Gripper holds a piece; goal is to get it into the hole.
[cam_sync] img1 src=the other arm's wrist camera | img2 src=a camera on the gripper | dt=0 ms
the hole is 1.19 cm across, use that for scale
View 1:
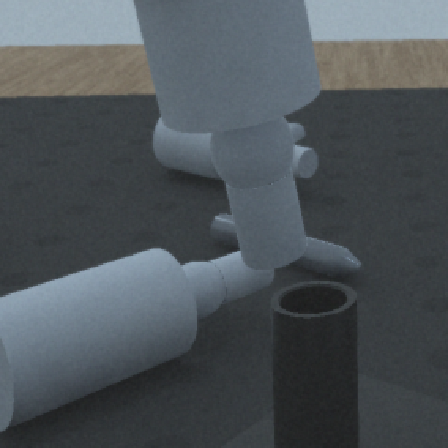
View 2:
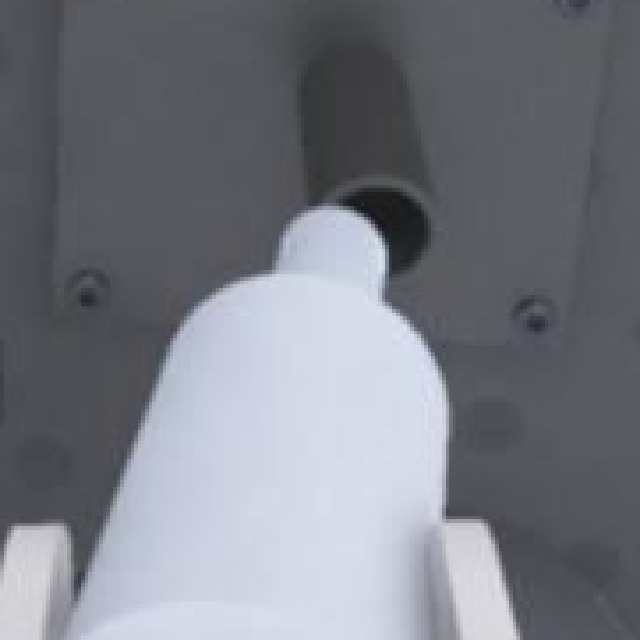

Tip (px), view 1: (275, 253)
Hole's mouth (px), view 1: (313, 298)
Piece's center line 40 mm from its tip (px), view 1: (228, 34)
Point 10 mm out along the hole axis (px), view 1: (312, 245)
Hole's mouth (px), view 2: (377, 235)
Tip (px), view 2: (334, 253)
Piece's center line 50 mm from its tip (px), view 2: (269, 566)
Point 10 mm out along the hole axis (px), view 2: (386, 285)
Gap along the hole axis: 9.8 mm
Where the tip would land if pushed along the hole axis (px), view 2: (327, 205)
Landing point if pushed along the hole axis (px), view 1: (277, 306)
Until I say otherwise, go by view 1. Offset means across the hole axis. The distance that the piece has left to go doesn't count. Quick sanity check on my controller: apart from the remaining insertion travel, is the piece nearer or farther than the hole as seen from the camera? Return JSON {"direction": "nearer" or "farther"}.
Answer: {"direction": "nearer"}
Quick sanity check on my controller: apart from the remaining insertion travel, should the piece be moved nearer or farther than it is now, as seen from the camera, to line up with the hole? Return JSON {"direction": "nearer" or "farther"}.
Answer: {"direction": "farther"}
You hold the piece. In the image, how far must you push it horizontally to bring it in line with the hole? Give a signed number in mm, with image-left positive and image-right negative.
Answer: -6.5 mm
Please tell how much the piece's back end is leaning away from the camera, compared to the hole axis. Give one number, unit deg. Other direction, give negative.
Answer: -5
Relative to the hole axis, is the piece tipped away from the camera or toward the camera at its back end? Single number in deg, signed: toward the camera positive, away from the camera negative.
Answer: 5
